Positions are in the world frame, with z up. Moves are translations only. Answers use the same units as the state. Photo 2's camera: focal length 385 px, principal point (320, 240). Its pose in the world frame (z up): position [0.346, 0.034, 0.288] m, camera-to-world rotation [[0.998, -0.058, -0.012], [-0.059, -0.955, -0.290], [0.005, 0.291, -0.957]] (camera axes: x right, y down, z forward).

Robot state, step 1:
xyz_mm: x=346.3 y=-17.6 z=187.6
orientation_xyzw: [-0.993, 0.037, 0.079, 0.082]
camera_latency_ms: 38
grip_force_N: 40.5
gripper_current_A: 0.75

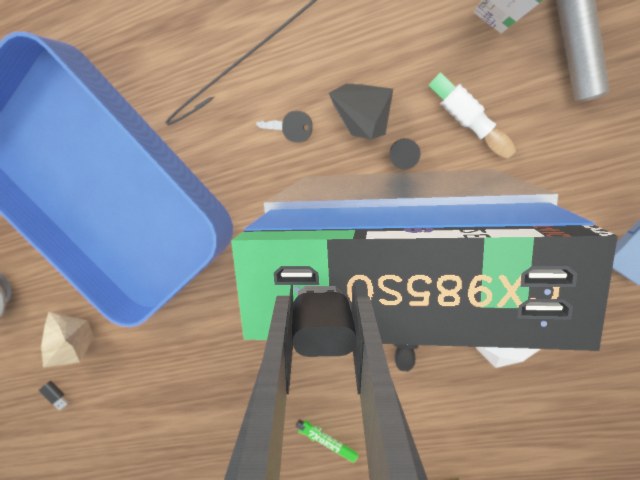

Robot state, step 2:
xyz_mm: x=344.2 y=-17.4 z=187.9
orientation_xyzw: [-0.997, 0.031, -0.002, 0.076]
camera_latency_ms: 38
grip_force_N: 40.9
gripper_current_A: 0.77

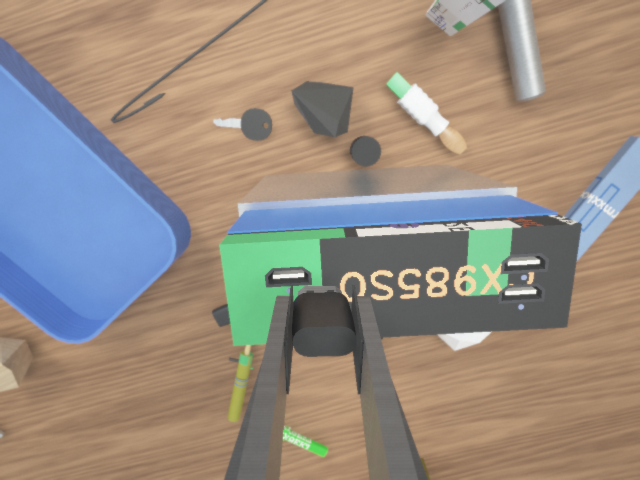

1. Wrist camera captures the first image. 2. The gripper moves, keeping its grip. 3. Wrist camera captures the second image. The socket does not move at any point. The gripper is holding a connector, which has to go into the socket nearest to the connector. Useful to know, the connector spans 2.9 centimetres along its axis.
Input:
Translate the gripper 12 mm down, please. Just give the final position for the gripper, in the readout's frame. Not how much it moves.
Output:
x=344.2 y=-17.4 z=175.9
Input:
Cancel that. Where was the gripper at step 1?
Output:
x=346.3 y=-17.6 z=187.6
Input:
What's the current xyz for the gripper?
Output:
x=344.2 y=-17.4 z=187.9
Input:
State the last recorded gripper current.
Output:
0.77 A
